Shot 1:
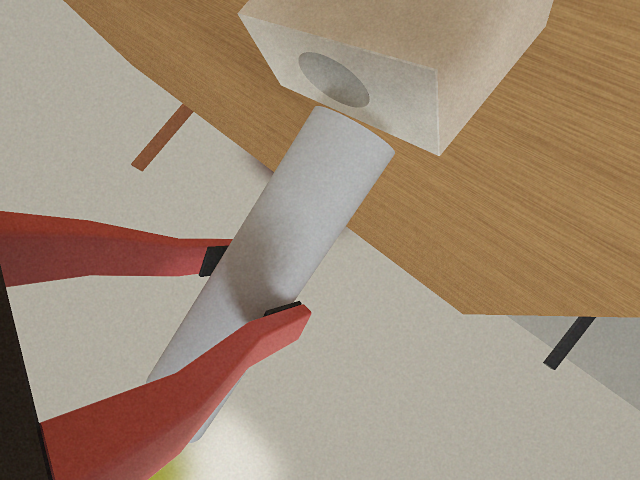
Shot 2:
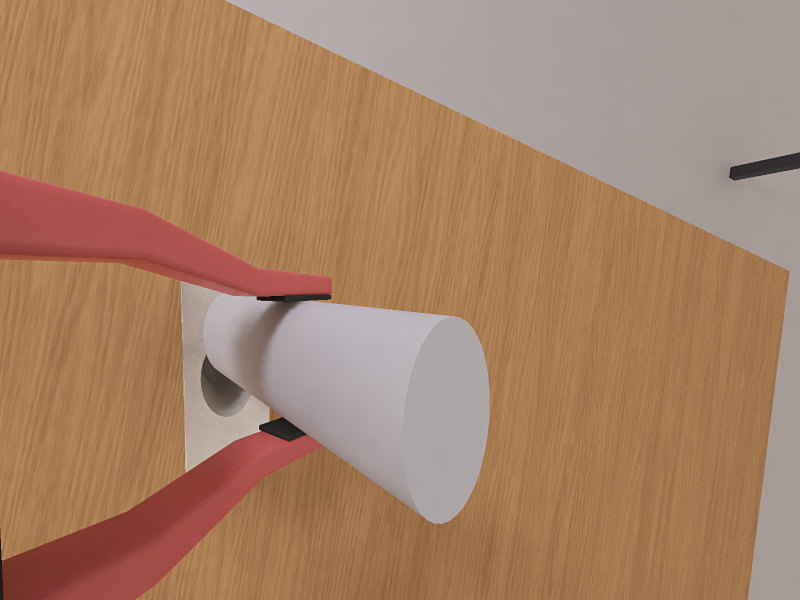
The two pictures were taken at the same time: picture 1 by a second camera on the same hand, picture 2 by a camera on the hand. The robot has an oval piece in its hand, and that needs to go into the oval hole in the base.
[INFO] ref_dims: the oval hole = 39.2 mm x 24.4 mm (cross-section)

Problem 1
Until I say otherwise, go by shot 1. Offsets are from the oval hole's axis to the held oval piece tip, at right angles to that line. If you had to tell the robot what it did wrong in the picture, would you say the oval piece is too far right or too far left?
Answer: I'd say it's too far right.

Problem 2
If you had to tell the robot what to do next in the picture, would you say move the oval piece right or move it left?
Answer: I'd say move it left.

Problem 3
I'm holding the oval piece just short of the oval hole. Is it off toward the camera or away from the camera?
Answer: It's off toward the camera.

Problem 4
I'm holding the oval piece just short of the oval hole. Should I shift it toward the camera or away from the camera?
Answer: I should shift it away from the camera.

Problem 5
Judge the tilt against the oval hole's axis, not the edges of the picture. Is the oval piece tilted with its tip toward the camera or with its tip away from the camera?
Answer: It's tilted 9.0° with its tip toward the camera.

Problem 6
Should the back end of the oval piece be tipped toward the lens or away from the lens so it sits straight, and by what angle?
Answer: Toward the lens, 9.0°

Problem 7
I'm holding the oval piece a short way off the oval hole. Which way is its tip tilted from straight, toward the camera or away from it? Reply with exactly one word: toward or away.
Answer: toward

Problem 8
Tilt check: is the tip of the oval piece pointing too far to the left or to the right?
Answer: left

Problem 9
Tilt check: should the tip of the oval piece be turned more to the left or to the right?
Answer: right
